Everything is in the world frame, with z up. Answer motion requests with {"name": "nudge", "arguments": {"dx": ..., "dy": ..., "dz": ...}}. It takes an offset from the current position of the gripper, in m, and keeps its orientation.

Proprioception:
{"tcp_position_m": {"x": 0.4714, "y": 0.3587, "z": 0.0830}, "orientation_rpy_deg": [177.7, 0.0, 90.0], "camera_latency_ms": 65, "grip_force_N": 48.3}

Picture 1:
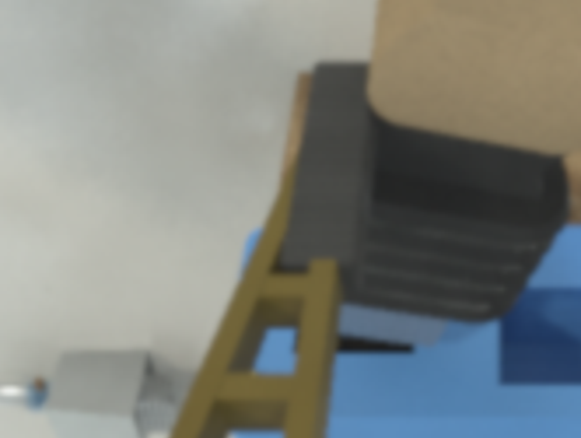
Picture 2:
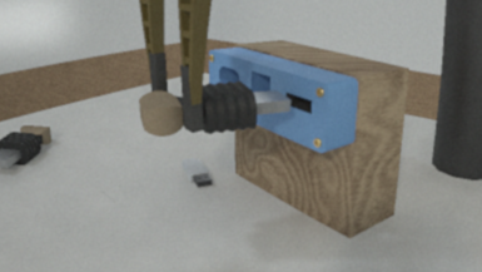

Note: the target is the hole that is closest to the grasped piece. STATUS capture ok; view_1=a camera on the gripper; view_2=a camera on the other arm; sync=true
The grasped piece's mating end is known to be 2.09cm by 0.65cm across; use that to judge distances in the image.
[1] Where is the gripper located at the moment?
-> {"x": 0.4714, "y": 0.3587, "z": 0.0830}
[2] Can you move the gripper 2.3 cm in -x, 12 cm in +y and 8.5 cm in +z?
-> {"name": "nudge", "arguments": {"dx": -0.0230, "dy": 0.1200, "dz": 0.0850}}
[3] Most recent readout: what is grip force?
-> 48.3 N
